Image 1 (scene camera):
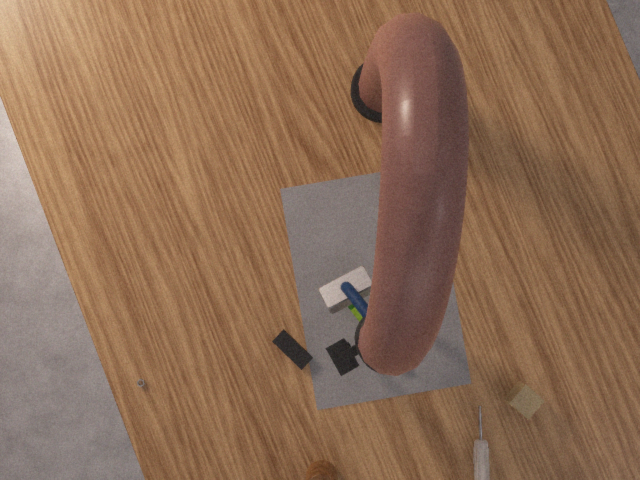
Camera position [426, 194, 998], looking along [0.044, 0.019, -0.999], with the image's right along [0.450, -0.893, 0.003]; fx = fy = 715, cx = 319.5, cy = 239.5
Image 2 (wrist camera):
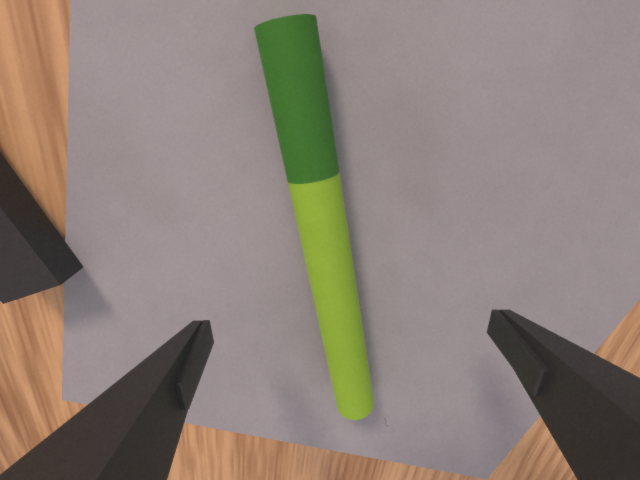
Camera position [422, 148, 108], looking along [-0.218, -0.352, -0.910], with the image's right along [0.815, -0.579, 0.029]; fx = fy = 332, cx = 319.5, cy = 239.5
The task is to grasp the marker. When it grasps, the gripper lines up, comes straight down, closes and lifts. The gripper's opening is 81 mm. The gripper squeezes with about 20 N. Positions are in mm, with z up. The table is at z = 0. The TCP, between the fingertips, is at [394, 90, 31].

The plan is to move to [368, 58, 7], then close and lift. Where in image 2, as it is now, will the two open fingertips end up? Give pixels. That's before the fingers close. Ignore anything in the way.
[234, 373] and [431, 365]

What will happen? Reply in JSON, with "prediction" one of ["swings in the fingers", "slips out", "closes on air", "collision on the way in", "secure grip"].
{"prediction": "secure grip"}

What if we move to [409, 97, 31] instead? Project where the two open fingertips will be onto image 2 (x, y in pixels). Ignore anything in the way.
[234, 289] and [526, 279]

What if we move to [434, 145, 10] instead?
[201, 72] and [507, 64]

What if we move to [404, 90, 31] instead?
[238, 314] and [519, 304]

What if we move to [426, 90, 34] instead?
[298, 282] and [604, 271]
